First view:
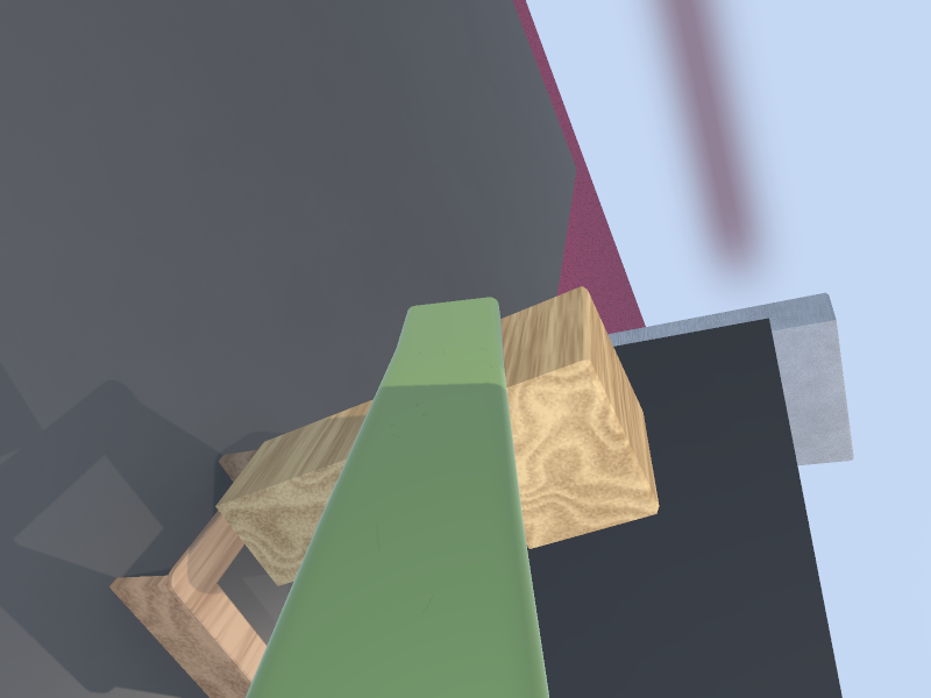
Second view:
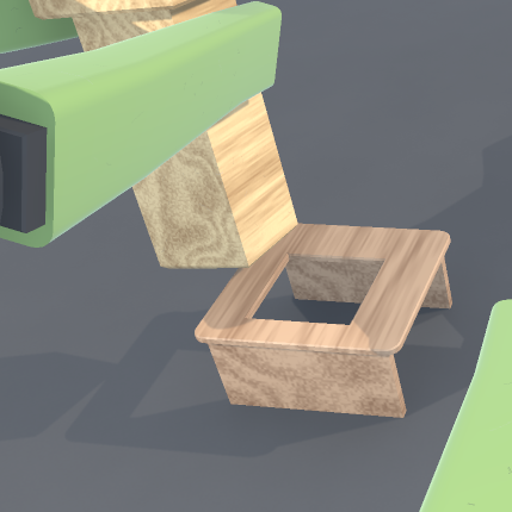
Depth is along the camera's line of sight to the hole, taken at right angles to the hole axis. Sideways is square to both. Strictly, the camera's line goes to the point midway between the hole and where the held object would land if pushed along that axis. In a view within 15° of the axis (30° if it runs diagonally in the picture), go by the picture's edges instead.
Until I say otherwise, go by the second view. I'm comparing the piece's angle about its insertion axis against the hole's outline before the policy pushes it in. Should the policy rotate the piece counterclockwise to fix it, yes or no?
Yes.
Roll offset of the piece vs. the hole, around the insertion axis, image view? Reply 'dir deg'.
cw 4
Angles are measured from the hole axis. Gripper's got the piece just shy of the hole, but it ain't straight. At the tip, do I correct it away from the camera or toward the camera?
Away
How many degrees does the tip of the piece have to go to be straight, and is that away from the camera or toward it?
12°, away from the camera
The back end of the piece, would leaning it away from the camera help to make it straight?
No
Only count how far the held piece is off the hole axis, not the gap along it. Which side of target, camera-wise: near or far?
Far.
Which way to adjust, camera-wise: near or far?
Near.
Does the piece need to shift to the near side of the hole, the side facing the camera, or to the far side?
near
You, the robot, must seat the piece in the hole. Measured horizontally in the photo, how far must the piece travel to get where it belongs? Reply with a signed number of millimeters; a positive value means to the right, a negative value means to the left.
+19.5 mm
